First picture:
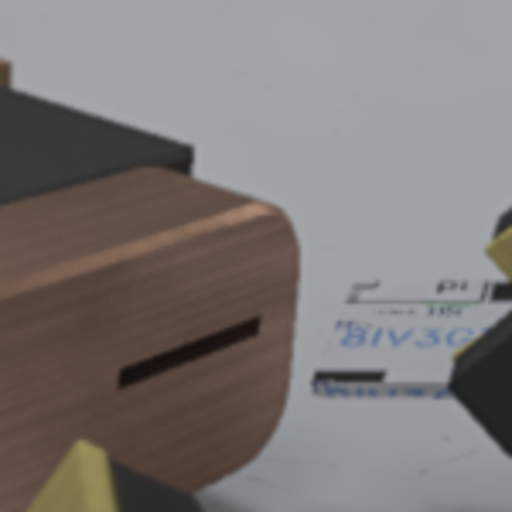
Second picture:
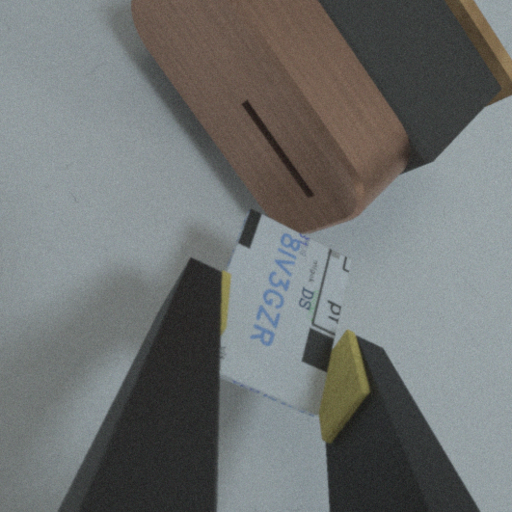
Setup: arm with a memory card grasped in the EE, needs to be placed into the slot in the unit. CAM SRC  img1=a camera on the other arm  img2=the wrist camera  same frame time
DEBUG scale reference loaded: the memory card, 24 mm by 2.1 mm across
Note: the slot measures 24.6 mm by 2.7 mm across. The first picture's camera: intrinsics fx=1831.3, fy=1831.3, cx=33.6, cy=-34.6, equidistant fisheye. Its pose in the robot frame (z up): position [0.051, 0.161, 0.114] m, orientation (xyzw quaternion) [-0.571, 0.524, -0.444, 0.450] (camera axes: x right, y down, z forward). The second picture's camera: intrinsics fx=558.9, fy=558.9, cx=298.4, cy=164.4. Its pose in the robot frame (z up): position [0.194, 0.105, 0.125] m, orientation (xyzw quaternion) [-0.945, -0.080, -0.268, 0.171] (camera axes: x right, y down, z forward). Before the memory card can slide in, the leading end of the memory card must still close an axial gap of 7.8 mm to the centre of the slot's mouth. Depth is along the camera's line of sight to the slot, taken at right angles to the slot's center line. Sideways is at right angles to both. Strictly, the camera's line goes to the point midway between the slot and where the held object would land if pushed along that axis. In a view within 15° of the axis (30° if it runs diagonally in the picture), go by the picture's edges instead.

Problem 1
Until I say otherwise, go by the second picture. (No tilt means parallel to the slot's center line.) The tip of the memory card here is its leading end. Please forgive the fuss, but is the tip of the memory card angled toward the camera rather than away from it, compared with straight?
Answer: No
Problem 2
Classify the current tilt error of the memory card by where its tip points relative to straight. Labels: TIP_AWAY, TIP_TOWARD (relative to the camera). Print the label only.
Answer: TIP_AWAY
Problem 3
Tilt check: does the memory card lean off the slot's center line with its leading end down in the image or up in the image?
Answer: Up
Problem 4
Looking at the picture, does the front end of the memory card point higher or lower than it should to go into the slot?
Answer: higher
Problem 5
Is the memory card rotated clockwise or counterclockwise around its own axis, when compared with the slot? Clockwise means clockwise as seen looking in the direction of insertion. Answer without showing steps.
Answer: Counterclockwise
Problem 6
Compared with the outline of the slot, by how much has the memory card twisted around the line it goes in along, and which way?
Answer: Anticlockwise, 11°.
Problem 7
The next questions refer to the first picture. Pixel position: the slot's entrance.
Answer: [192, 351]
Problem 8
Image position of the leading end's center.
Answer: [334, 336]
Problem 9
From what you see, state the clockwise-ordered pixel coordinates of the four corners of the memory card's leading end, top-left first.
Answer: [353, 281], [355, 296], [312, 396], [310, 381]
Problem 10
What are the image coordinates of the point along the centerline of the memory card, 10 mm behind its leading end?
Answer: [416, 337]
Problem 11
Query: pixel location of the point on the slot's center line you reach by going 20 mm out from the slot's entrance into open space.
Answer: [328, 406]
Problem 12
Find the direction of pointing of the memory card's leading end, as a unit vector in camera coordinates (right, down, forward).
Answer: [-0.92, 0.05, 0.39]
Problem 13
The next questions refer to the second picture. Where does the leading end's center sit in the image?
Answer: [300, 235]
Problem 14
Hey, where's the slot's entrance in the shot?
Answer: [278, 149]
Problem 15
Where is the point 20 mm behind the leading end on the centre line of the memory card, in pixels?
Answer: [274, 325]
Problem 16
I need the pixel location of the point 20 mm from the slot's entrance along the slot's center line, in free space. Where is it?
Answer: [210, 202]
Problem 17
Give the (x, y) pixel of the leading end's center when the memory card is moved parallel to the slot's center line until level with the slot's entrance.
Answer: [322, 214]
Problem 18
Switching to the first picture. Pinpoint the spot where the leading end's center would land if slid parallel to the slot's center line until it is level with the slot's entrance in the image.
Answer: [283, 318]
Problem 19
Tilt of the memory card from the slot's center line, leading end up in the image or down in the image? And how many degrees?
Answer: 19° down
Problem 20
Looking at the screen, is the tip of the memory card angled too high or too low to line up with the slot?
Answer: Too low
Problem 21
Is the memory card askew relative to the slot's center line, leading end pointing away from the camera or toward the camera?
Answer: Toward
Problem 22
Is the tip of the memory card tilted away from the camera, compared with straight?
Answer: No
